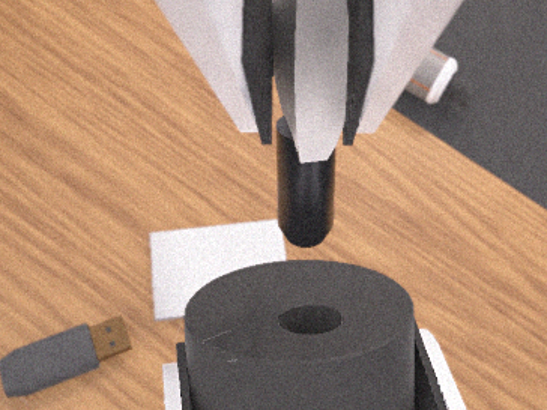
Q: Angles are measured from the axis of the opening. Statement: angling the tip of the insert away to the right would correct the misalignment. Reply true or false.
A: true
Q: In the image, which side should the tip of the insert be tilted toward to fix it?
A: Right
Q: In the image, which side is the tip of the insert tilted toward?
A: Left
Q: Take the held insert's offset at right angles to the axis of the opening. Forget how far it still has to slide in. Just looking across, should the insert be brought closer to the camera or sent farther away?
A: closer
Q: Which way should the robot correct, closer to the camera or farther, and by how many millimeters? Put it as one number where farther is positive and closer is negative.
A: -3 mm
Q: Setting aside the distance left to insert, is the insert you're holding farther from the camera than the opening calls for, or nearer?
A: Farther
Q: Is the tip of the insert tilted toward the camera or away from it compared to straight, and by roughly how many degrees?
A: Away from the camera, 18°
